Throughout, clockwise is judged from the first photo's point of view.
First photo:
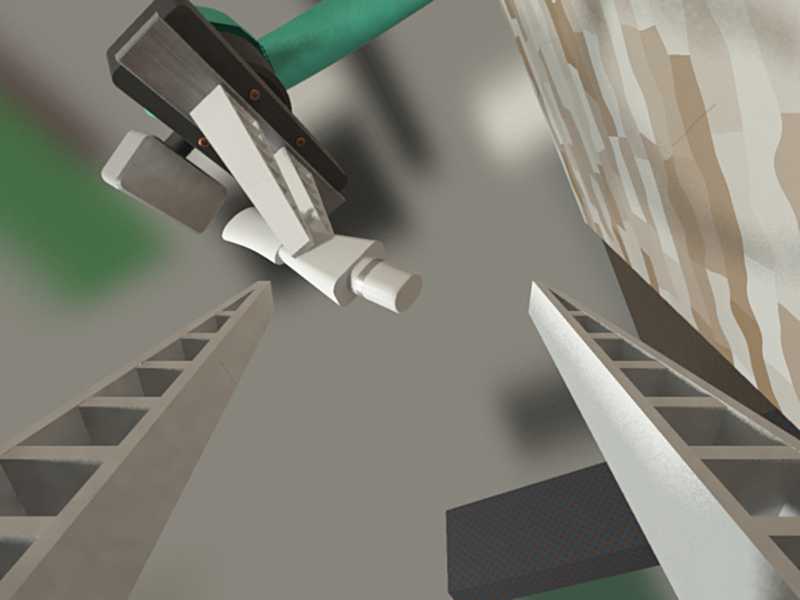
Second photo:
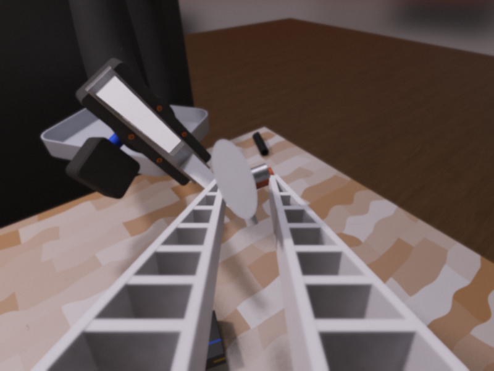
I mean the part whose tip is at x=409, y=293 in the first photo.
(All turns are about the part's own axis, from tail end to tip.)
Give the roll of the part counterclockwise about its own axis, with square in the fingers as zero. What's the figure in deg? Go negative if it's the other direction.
-21

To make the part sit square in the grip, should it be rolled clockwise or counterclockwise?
counterclockwise
